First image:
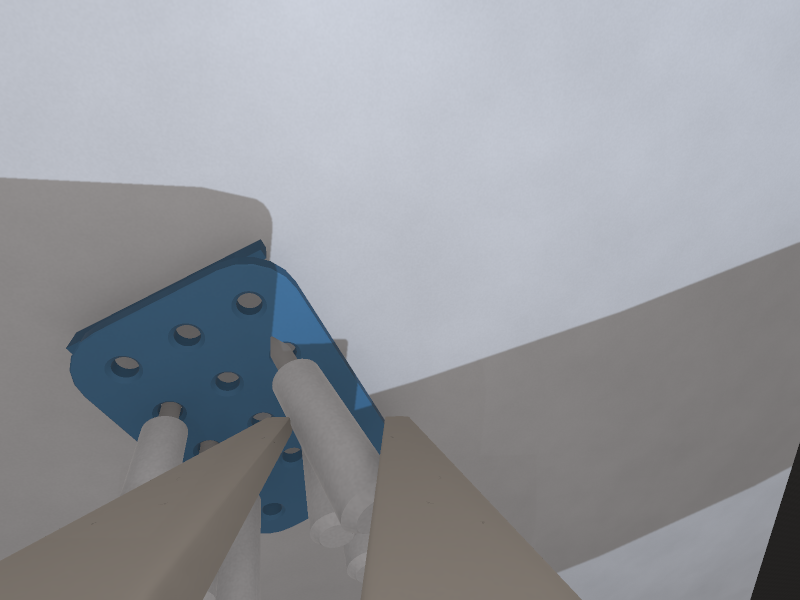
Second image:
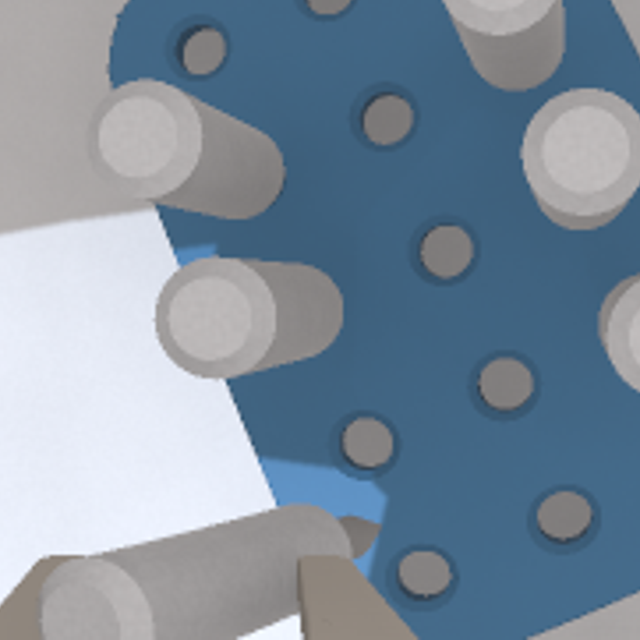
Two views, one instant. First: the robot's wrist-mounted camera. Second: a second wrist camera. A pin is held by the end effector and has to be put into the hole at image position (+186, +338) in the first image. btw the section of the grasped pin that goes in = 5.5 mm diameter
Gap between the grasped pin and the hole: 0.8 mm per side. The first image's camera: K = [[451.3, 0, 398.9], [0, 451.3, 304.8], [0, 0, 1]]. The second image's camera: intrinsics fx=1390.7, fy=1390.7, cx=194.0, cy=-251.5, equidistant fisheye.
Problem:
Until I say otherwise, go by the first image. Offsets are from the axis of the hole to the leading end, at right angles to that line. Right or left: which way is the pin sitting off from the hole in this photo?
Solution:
right

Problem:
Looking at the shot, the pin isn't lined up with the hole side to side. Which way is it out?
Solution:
Right

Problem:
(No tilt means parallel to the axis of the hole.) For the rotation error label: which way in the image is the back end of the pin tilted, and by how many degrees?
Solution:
Right, 15°

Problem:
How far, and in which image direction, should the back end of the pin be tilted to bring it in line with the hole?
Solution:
15° to the left
